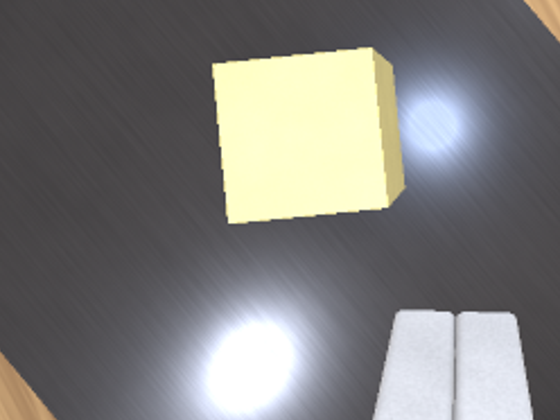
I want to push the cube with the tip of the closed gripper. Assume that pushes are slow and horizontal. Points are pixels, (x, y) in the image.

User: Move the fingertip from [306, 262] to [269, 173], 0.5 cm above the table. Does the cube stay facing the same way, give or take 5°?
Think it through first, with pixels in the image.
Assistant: In the image, it goes mostly up.
The center of mass is at [321, 134]. Projected to the push's height, it's at [335, 133].
The push's line passes left of the center of mass.
Pushing up, left of the center of mass, turns it clockwise.
Answer: No.
